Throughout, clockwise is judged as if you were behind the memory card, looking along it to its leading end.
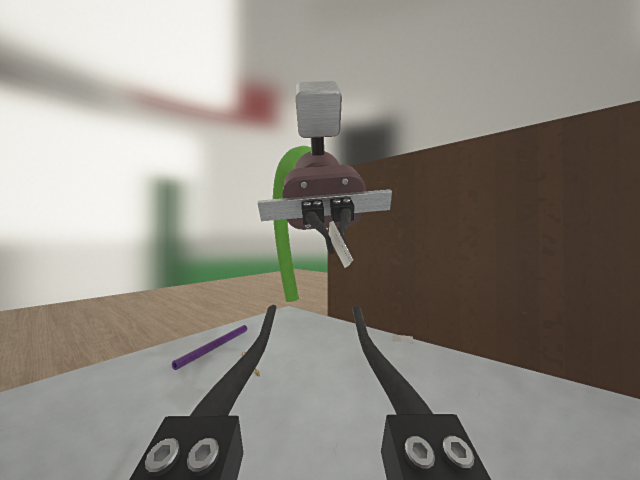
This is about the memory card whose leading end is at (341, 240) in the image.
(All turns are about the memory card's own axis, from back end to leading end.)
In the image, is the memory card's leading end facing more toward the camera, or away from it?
Toward
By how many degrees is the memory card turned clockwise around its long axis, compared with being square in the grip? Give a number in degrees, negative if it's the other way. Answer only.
+20
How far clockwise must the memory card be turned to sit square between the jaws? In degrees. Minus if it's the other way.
-20
